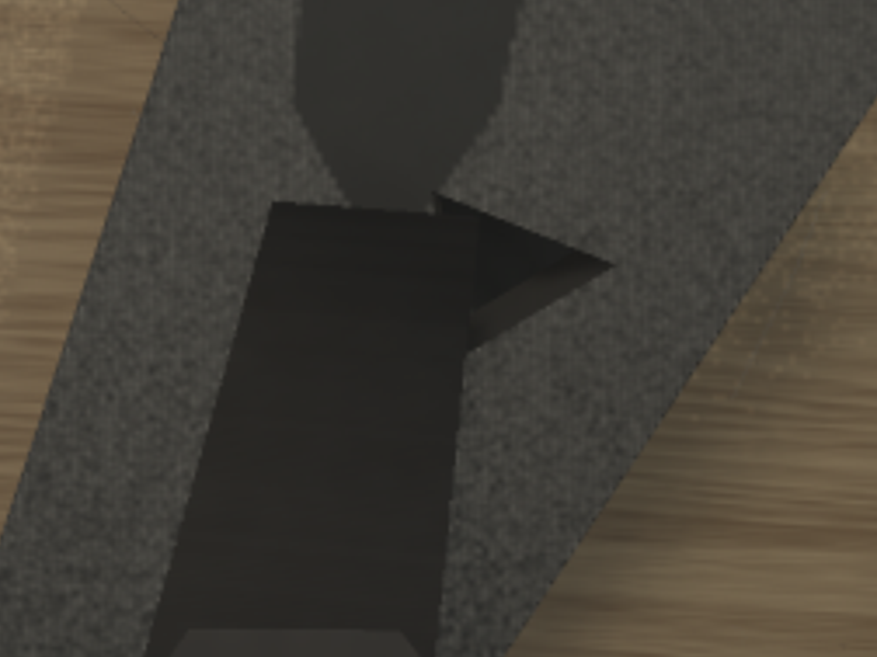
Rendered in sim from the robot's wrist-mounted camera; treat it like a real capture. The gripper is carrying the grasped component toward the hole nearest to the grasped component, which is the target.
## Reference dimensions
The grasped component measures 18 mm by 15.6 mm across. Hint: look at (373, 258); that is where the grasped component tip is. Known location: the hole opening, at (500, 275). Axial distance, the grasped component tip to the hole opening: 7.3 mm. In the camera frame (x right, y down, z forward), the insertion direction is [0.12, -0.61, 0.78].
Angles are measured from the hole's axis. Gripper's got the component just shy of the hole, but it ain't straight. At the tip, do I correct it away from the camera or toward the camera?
Away

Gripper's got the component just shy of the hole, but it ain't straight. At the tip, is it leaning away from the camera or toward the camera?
Toward

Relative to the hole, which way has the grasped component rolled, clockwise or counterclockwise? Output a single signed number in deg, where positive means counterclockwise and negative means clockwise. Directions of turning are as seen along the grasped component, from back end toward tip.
20

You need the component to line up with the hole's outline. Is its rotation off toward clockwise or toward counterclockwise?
It's off toward counterclockwise.

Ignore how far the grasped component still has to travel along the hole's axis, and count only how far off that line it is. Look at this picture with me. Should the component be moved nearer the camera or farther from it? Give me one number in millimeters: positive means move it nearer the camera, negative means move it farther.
-5 mm

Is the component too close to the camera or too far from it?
Too close

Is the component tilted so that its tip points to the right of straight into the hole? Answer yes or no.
yes

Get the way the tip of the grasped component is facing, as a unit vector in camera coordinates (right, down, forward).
[0.14, -0.68, 0.72]

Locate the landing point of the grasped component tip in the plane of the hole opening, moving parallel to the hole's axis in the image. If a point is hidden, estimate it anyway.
(379, 219)

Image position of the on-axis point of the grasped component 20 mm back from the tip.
(346, 401)

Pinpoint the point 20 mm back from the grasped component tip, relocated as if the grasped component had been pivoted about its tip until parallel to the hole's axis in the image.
(354, 384)
